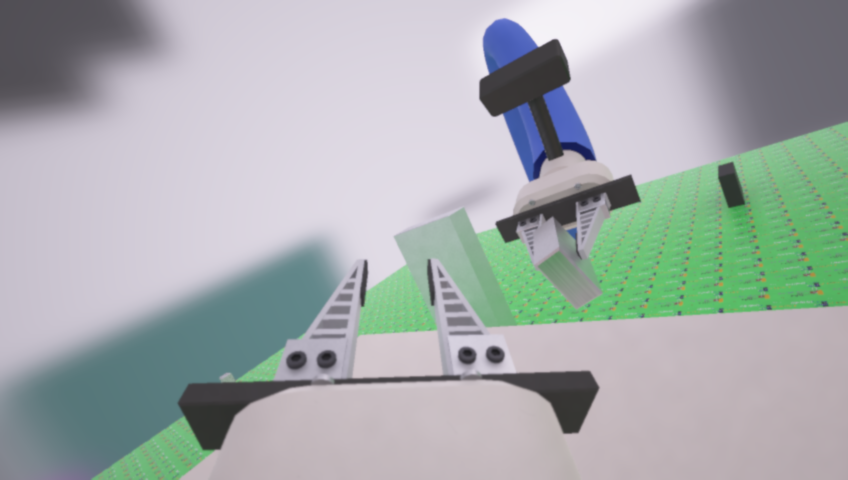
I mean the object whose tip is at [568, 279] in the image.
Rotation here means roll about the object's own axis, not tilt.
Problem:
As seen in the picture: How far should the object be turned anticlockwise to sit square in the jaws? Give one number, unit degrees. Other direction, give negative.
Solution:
-19
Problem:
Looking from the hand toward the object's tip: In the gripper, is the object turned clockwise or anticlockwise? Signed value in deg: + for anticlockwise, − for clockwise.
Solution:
-19
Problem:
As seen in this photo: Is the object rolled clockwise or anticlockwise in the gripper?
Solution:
Anticlockwise
